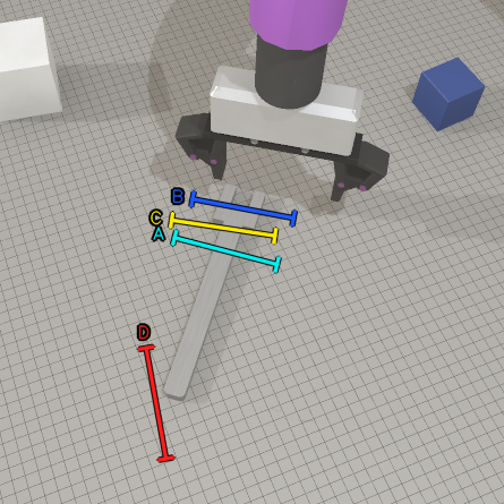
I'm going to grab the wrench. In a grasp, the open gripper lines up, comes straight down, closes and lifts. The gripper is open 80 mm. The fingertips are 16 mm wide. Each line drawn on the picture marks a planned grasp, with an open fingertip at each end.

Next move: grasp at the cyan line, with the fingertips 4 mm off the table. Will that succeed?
Yes
